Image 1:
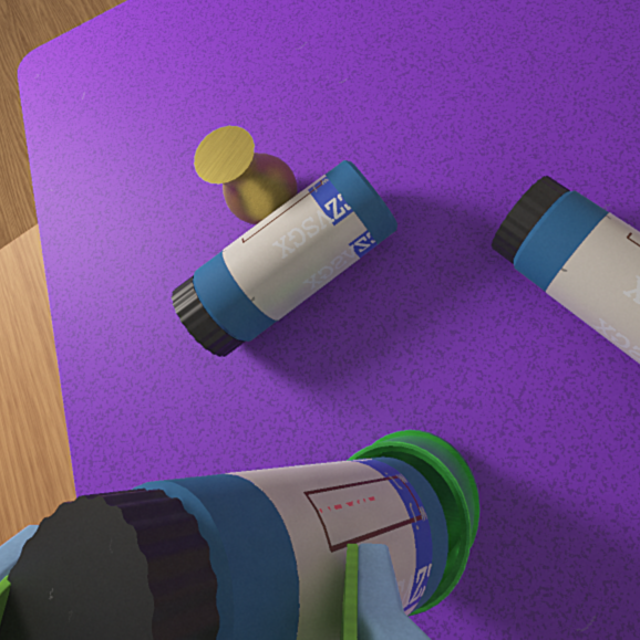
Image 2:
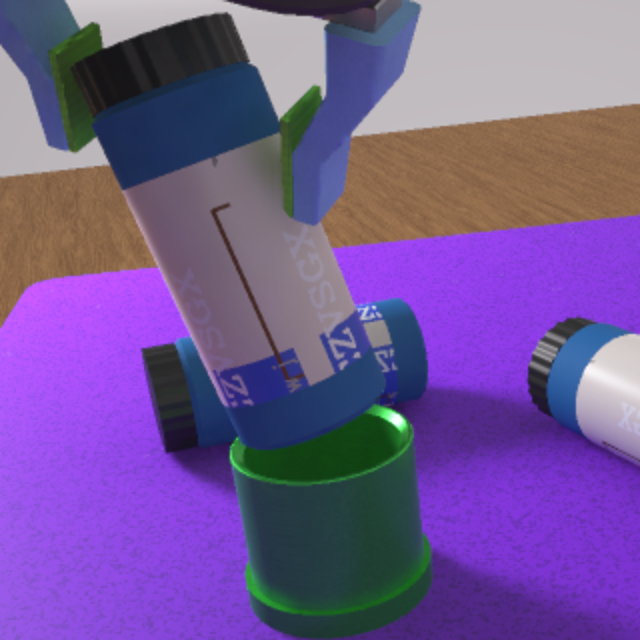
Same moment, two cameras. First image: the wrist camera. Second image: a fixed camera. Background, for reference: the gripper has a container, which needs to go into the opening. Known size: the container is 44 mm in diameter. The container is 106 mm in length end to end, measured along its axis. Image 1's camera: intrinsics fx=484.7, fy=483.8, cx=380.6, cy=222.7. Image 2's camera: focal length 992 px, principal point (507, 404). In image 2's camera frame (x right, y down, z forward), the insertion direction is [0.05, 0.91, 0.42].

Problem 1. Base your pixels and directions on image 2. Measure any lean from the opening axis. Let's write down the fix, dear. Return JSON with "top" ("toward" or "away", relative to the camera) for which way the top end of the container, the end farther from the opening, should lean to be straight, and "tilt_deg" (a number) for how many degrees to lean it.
{"top": "toward", "tilt_deg": 9}

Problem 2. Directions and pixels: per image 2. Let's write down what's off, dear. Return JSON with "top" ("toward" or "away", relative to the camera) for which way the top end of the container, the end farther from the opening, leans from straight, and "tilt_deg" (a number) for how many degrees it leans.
{"top": "away", "tilt_deg": 9}

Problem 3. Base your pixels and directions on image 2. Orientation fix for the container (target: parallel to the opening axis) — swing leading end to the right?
no

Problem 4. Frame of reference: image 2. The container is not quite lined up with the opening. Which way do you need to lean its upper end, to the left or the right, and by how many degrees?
To the right, 15°

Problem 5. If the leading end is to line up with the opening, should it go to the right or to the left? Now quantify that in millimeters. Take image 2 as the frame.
right, 1 mm

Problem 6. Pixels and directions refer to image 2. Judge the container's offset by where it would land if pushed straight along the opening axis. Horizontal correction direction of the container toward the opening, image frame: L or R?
R
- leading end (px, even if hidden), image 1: (388, 530)
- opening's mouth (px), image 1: (393, 524)
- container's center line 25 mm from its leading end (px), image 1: (347, 545)
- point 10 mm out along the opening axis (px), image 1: (388, 531)
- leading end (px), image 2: (316, 415)
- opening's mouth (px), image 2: (322, 438)
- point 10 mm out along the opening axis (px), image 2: (318, 407)
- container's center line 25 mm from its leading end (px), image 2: (281, 336)
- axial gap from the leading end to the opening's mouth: 7 mm
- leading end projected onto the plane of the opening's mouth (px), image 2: (320, 439)
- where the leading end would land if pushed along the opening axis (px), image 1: (392, 525)

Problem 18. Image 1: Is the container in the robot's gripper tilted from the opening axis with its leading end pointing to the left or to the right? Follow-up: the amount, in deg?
right, 17°

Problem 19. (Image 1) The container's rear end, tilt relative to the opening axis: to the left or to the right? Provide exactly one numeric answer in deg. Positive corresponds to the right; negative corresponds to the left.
-17
